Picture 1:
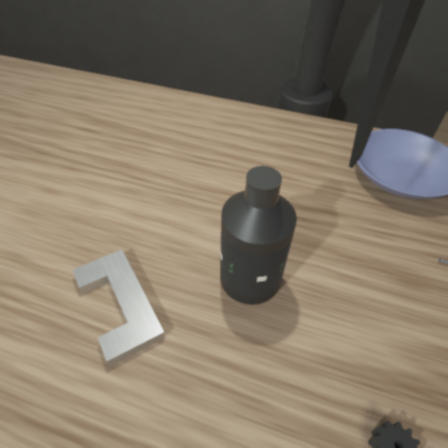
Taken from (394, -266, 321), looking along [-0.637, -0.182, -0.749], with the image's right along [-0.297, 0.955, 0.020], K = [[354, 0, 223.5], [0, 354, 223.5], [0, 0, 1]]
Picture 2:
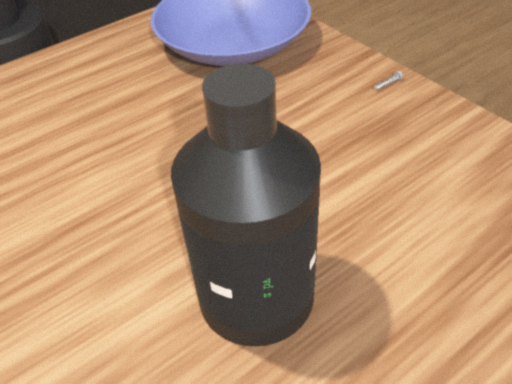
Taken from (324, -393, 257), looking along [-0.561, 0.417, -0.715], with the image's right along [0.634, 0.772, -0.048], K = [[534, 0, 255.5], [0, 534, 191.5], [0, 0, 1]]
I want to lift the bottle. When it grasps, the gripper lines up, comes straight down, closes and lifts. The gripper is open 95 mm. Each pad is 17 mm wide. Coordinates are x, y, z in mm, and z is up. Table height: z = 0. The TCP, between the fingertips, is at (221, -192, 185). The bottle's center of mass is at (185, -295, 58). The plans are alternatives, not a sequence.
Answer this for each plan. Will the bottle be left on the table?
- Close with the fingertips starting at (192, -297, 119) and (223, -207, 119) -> Yes
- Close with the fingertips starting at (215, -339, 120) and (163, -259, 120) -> No
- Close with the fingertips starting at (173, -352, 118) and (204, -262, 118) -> No
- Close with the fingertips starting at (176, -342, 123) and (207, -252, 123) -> No
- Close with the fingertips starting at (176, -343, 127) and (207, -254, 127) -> No
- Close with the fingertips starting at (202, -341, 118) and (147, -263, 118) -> No
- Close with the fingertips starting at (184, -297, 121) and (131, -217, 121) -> Yes
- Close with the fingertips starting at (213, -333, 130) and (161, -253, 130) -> No
